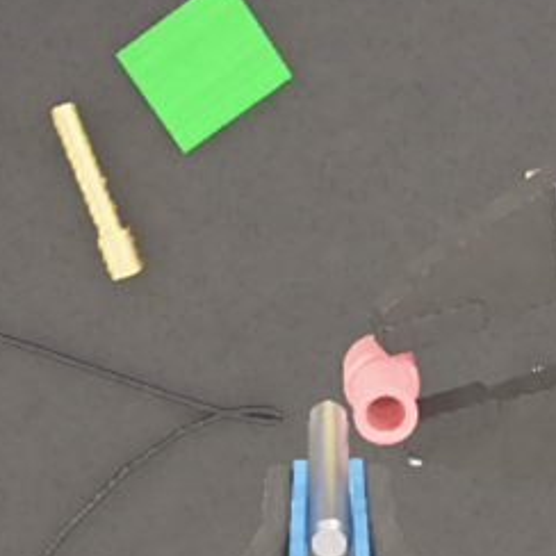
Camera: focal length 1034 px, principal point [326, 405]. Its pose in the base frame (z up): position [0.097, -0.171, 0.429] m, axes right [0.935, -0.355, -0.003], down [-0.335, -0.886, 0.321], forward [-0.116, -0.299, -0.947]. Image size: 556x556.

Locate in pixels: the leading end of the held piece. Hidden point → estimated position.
[328, 416]
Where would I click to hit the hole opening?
[385, 415]
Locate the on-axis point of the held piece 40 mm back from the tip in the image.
[329, 530]
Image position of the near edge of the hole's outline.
[384, 397]
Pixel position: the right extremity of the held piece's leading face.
[341, 415]
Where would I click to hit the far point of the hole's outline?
[386, 433]
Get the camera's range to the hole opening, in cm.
18.8 cm
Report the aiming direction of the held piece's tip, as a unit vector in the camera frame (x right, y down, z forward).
[0.00, -0.41, 0.91]
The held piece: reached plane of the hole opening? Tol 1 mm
yes
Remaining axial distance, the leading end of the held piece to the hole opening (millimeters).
0 mm
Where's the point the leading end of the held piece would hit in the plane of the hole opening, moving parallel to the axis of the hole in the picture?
[328, 416]
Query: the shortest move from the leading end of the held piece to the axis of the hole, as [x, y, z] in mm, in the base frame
[9.8, -3.7, 0.0]
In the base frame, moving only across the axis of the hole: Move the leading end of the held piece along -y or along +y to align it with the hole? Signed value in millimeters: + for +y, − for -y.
-4
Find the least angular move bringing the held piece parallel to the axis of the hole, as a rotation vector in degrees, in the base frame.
[0, 0, 0]
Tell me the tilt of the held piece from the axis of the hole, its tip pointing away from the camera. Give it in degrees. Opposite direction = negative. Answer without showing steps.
0
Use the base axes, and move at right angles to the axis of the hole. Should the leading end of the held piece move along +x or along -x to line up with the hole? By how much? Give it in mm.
+x, 10 mm
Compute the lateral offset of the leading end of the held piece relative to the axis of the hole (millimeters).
10 mm
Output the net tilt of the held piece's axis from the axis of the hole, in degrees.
0°
